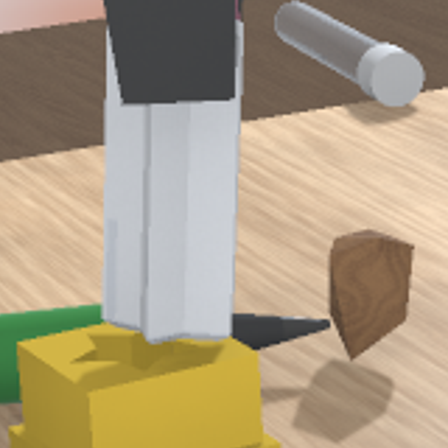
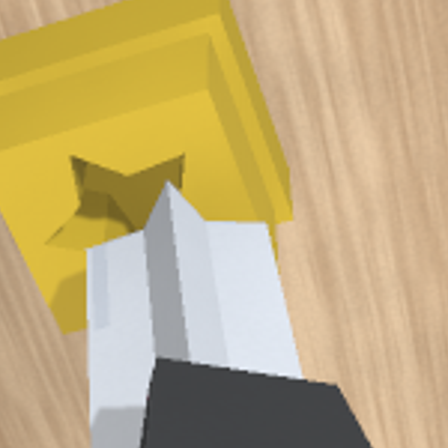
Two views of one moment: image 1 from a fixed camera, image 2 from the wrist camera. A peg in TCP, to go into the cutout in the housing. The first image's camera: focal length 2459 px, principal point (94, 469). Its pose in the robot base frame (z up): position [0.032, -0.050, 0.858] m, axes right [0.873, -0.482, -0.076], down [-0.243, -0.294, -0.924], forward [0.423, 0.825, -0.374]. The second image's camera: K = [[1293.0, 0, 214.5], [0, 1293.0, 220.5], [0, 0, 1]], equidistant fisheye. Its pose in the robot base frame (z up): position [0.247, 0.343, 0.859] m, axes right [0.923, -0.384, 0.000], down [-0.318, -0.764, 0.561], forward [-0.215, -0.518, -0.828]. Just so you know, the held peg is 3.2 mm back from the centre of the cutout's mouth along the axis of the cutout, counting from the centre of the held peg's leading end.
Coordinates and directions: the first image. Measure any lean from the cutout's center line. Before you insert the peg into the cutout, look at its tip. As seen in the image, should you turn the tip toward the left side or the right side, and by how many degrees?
The right side, 5 degrees
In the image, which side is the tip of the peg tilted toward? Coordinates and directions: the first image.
Left
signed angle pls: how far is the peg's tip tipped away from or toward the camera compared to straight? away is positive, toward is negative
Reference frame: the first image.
-2°
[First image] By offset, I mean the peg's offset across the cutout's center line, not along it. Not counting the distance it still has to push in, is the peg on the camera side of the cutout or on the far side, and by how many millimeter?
On the camera side, 2 mm.
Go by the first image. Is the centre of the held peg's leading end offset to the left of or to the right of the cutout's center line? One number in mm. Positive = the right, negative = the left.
6
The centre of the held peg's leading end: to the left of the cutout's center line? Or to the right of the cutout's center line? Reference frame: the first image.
Right
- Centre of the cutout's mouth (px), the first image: (135, 347)
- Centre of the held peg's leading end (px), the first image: (173, 329)
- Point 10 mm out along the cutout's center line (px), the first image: (130, 286)
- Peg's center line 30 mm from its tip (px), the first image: (178, 137)
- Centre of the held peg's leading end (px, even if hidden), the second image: (179, 254)
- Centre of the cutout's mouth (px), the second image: (130, 220)
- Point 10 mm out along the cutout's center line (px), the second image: (125, 270)
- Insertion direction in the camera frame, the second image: [0.00, -0.56, 0.83]
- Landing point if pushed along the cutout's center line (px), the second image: (179, 239)
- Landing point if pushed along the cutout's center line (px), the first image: (174, 349)
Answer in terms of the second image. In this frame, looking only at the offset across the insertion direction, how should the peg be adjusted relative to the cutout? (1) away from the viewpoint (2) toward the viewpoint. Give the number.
2
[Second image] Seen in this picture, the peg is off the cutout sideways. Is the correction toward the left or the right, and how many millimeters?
Toward the left, 6 mm
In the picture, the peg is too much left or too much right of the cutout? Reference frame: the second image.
Too much right
